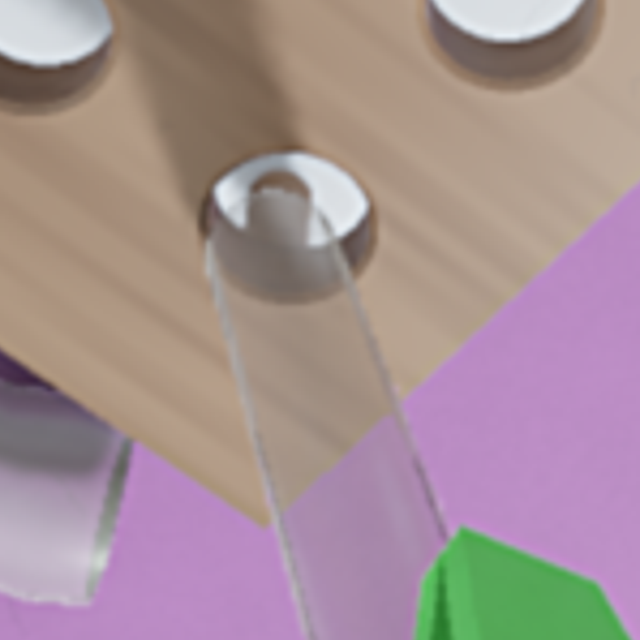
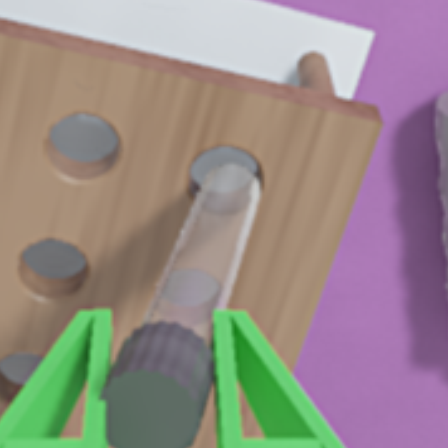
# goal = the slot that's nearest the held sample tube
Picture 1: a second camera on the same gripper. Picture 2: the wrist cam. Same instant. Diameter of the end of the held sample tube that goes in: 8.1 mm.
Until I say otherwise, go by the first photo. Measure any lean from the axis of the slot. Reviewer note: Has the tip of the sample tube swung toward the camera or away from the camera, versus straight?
The tip has swung 6° away from the camera.
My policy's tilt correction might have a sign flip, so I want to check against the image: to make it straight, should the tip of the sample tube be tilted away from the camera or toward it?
The tip should be tilted toward the camera.
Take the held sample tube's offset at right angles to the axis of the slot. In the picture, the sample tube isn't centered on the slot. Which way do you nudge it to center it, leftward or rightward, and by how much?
Rightward, 1 mm
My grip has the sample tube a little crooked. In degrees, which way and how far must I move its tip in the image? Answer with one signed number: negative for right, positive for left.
-12°
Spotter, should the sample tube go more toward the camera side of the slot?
Yes
